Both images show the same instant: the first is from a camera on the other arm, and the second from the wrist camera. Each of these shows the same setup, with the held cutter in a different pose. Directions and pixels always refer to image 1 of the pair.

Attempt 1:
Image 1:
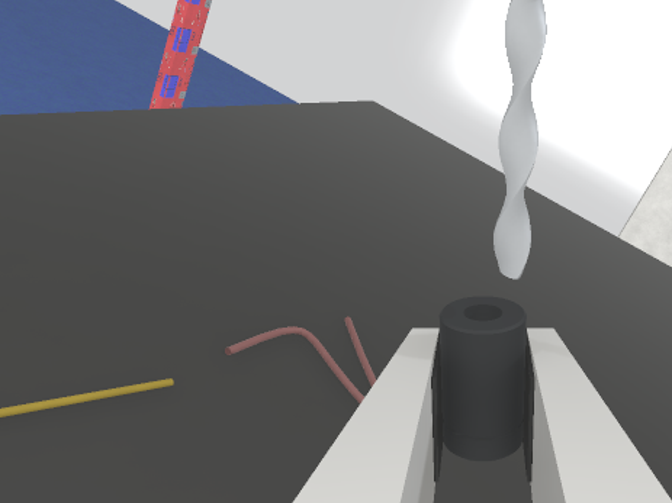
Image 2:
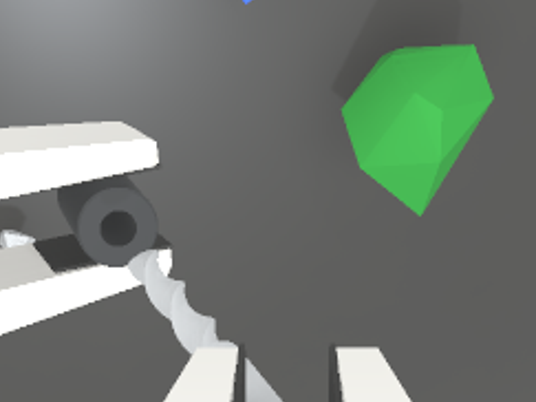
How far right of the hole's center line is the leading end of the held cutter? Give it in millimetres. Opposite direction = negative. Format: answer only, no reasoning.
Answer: 4

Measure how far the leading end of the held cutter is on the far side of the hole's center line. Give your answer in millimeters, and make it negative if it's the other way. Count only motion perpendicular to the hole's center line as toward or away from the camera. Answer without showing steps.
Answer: 2

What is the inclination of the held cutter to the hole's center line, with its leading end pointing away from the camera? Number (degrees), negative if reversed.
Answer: -2

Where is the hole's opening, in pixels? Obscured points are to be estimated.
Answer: (482, 312)

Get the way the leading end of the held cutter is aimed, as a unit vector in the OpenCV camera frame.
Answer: [-0.05, 0.92, 0.40]

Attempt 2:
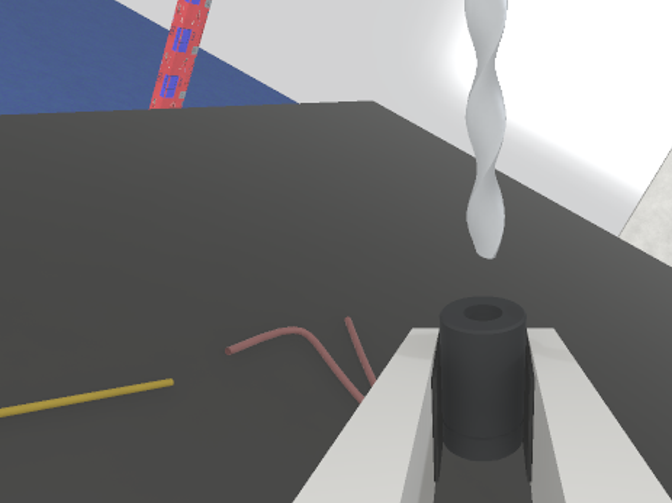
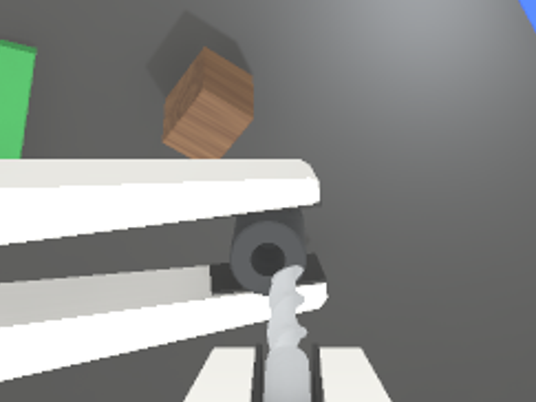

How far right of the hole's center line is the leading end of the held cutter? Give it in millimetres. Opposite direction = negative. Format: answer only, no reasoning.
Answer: 0

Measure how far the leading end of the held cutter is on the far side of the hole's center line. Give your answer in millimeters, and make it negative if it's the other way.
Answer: 3

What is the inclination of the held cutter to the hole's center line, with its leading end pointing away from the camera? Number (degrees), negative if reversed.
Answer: 0

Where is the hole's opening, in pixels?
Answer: (482, 312)

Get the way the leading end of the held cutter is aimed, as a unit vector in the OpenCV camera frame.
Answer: [0.00, 0.90, 0.43]

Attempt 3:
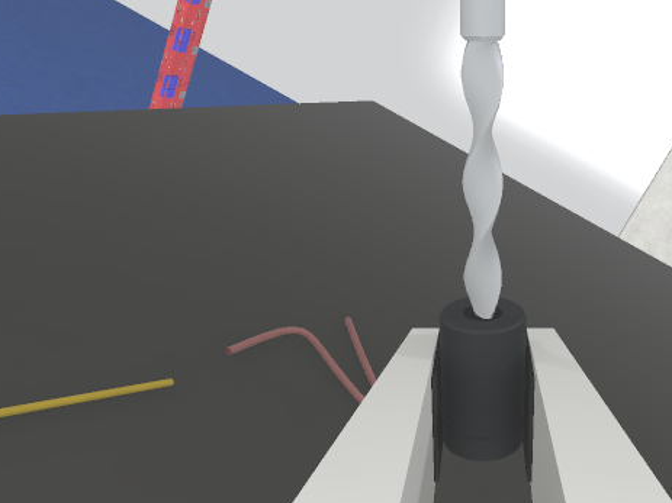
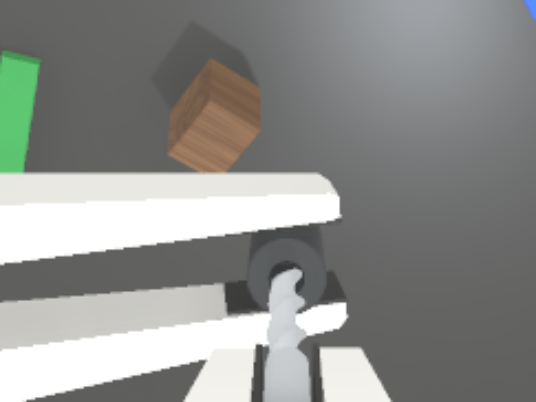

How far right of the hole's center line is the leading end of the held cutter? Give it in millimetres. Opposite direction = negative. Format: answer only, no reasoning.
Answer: 0

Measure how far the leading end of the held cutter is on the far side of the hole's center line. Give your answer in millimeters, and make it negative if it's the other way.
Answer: 0

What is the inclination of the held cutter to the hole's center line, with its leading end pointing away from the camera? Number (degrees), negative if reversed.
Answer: 0

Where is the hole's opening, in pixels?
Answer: (482, 312)

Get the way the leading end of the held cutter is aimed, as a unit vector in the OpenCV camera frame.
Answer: [0.00, 0.90, 0.43]

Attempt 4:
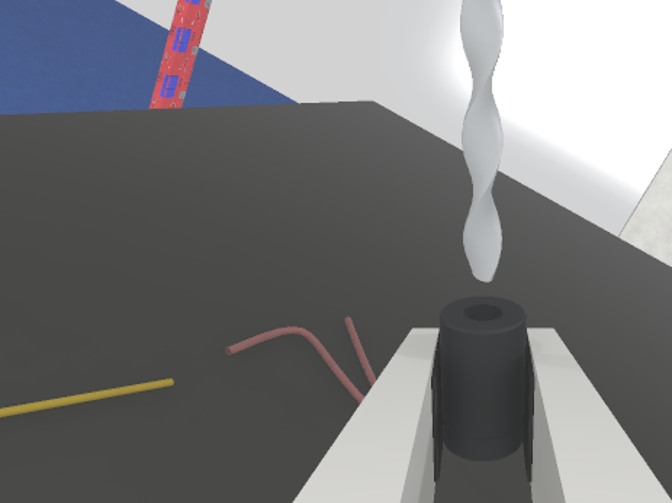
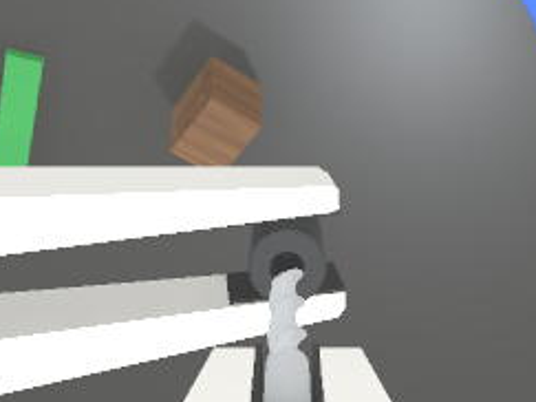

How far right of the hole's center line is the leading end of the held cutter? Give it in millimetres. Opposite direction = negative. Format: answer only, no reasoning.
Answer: 0

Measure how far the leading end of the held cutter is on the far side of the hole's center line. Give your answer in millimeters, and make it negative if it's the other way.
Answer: 0

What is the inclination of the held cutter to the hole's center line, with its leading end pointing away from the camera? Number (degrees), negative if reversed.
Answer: 0

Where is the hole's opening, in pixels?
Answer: (482, 312)

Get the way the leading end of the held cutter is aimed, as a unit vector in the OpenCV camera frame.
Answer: [0.00, 0.90, 0.43]

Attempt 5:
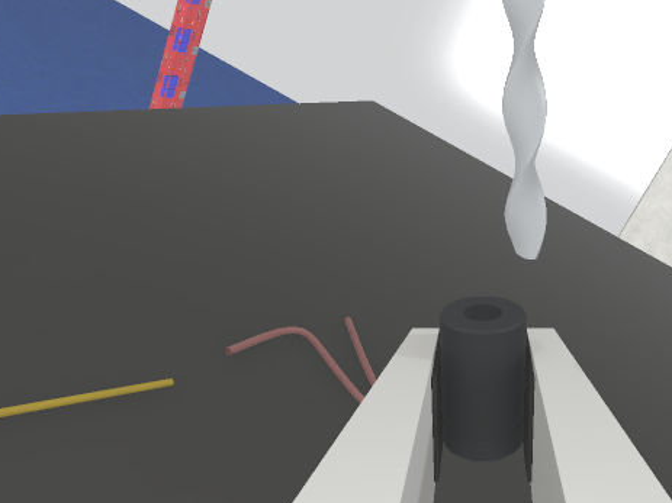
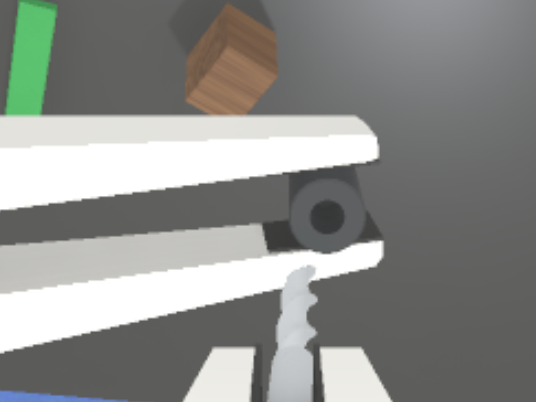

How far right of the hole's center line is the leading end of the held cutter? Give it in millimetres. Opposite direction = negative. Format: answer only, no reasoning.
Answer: 6

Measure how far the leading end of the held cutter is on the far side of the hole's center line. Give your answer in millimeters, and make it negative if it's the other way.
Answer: -5

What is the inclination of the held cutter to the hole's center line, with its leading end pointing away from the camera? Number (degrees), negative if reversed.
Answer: 2

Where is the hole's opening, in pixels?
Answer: (482, 312)

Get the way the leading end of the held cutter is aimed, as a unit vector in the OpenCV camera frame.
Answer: [0.04, 0.88, 0.46]

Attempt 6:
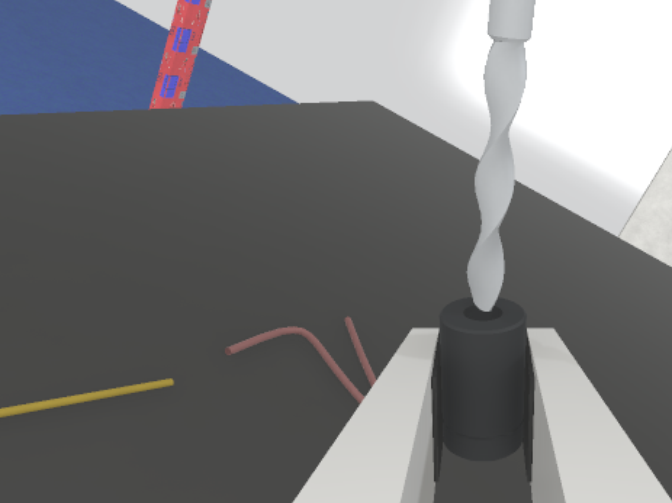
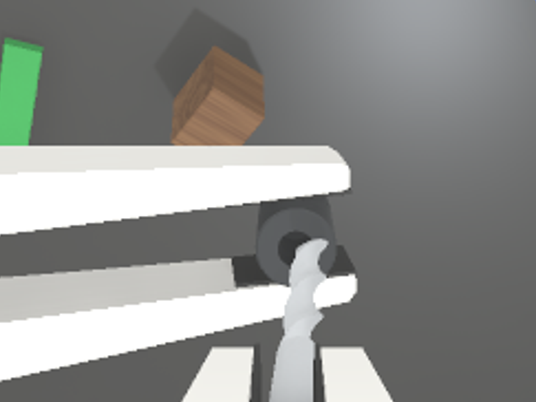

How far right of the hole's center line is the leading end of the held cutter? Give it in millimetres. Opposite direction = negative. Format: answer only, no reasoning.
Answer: 0

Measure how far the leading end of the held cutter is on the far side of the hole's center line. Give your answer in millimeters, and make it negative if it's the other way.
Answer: 3

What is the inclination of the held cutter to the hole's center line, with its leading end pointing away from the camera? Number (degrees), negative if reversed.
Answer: 4

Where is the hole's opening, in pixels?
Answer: (482, 312)

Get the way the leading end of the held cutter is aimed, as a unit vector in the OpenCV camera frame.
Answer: [-0.09, 0.86, 0.50]
